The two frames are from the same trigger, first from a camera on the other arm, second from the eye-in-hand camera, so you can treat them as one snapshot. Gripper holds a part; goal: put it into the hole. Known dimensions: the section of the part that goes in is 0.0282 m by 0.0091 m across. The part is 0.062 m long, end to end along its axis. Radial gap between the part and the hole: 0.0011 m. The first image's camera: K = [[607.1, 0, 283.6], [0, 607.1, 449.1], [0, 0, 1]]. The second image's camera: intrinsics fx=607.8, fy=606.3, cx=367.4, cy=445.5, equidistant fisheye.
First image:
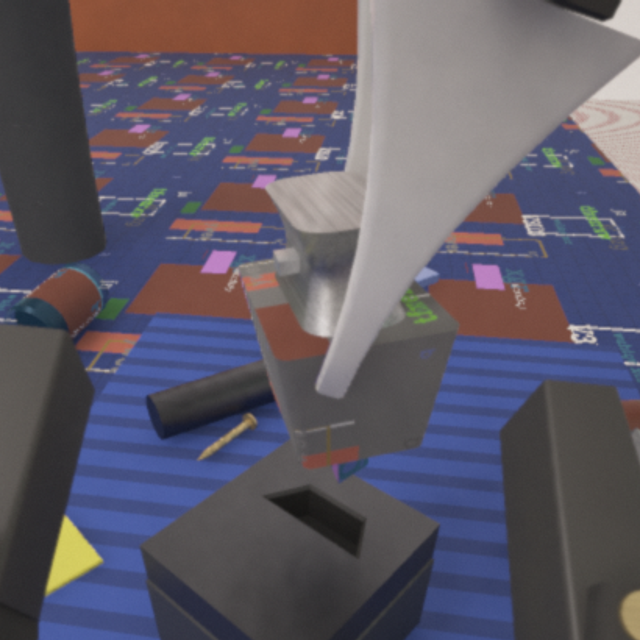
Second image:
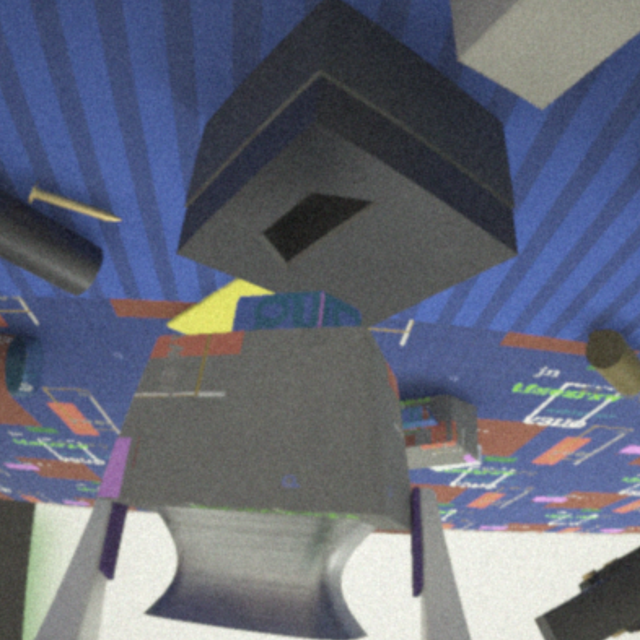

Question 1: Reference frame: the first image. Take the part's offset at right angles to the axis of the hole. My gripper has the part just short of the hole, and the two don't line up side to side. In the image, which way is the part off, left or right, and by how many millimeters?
Right, 3.8 mm

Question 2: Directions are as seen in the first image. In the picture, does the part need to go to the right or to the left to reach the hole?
It needs to go to the left.

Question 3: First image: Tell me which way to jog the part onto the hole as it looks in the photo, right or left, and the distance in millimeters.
Left, 3.8 millimeters

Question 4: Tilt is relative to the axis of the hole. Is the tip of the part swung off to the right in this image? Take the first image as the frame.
Yes.

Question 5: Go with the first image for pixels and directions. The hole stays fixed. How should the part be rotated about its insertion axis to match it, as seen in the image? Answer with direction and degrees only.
counterclockwise 36 degrees

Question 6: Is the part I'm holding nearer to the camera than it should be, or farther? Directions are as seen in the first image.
It's farther than it should be.

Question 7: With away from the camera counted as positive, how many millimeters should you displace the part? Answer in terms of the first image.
-2.2 mm

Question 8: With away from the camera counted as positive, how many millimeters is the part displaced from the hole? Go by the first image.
2.2 mm

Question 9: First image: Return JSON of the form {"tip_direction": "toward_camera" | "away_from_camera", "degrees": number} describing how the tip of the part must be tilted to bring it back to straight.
{"tip_direction": "away_from_camera", "degrees": 2}

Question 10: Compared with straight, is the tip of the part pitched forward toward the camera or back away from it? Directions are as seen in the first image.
The tip is pitched forward toward the camera.

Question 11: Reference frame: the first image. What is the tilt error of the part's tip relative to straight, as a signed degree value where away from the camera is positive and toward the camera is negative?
-2°
